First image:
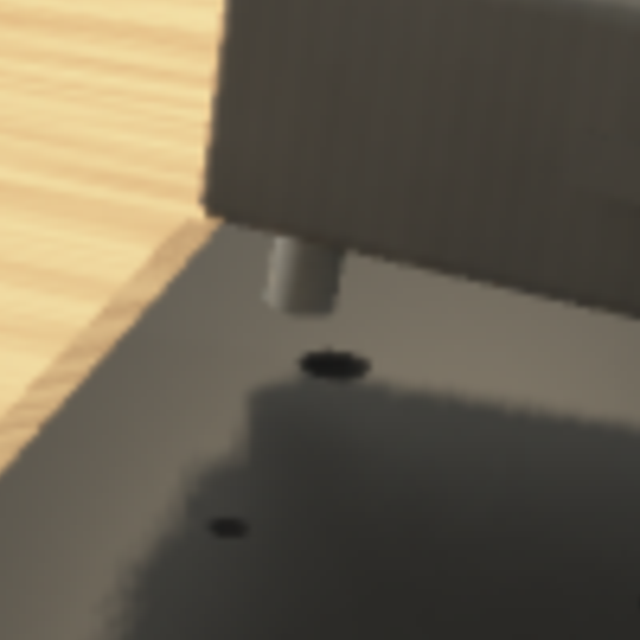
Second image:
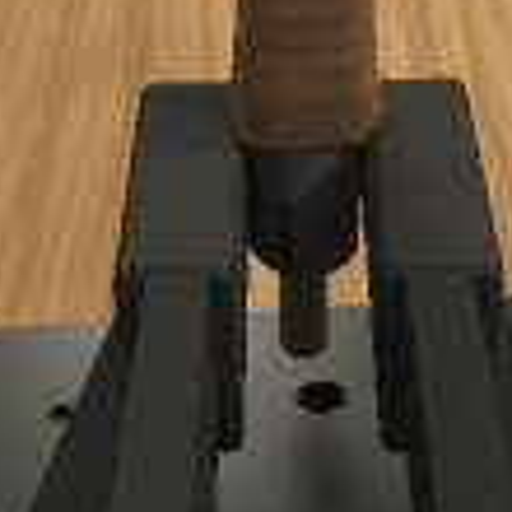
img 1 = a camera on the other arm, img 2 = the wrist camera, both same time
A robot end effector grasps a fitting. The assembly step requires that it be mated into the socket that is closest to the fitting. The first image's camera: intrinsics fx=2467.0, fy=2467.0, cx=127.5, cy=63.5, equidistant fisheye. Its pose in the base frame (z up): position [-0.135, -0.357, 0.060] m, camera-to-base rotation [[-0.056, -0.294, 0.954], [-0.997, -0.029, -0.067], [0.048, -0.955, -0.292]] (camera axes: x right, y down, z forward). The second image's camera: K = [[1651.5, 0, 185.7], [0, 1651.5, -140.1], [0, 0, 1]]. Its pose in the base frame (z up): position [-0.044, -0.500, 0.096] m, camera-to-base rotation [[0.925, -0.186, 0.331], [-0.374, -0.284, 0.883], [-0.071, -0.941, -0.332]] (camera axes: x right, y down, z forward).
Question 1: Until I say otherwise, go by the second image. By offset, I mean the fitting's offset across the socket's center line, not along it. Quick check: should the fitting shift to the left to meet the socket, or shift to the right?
It should shift to the right.
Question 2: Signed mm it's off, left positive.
1.4 mm
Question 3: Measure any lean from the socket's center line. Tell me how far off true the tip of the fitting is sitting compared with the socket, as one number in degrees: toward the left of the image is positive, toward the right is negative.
3°
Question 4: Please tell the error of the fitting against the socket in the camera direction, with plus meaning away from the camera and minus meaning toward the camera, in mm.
+2.3 mm
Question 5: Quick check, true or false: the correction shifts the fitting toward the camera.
True
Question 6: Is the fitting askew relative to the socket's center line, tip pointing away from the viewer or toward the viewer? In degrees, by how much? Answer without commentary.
away, 5 degrees
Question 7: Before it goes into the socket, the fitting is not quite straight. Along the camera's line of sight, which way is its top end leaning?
Toward the camera
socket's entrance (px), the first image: (334, 365)
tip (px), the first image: (300, 305)
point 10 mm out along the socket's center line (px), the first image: (347, 221)
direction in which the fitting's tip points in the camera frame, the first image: [-0.14, 0.95, 0.28]
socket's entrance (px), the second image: (321, 396)
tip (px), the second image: (303, 343)
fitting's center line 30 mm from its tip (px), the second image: (304, 71)
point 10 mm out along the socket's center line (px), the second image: (316, 306)
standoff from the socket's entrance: 4.3 mm
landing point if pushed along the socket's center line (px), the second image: (305, 381)
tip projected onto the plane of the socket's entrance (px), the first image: (295, 366)
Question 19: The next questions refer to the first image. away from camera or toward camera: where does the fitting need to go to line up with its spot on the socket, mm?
away from camera, 0.7 mm
